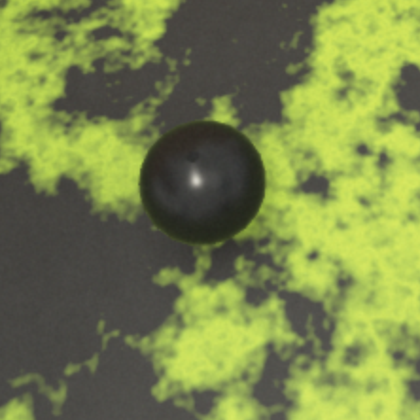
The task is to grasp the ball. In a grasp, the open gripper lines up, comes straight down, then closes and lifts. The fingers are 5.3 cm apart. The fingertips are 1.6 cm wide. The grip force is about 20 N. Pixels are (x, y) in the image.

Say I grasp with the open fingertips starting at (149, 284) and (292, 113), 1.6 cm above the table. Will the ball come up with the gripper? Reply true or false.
true
